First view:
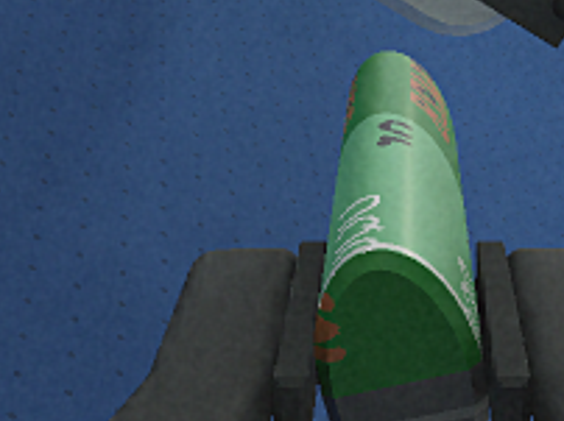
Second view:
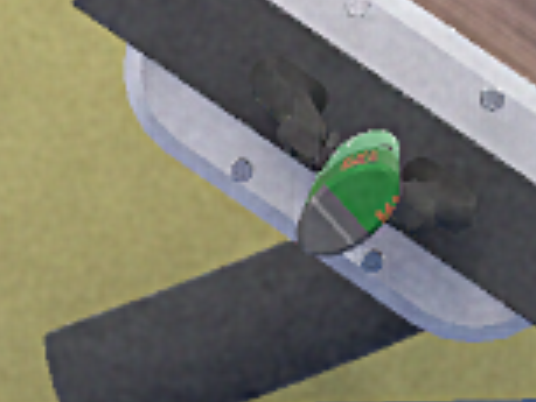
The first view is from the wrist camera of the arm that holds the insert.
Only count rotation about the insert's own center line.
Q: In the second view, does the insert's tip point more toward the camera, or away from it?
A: toward
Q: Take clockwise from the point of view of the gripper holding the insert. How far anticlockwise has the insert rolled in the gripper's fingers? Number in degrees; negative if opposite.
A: 13
